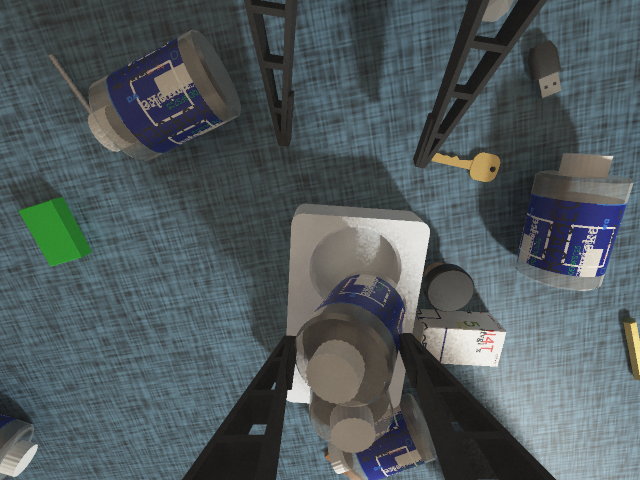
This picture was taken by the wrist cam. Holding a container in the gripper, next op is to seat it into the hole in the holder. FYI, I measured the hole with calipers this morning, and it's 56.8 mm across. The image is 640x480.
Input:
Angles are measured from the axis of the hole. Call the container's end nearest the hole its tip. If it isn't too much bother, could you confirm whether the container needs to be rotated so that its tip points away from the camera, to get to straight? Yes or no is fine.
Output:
No
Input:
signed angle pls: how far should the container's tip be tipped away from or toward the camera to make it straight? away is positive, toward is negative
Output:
-9°
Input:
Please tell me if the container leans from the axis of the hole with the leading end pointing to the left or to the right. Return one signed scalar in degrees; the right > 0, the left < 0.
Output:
17
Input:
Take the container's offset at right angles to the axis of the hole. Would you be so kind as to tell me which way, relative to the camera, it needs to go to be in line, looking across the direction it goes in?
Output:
Toward the camera
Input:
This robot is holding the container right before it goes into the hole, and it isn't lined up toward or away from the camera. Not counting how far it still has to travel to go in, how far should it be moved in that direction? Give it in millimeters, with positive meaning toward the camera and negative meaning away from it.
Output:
+23 mm
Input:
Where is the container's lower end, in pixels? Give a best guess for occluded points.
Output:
[369, 305]
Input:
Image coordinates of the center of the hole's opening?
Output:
[355, 269]
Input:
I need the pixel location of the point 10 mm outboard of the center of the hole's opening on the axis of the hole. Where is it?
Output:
[356, 275]
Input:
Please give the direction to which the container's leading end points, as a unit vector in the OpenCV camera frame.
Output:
[0.34, -0.22, 0.92]
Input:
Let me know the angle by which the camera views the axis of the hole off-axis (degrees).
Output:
23
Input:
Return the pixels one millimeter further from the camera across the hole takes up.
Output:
1.4
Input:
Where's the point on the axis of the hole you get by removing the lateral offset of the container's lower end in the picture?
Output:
[356, 275]
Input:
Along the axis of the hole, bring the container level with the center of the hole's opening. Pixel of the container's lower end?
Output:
[367, 298]
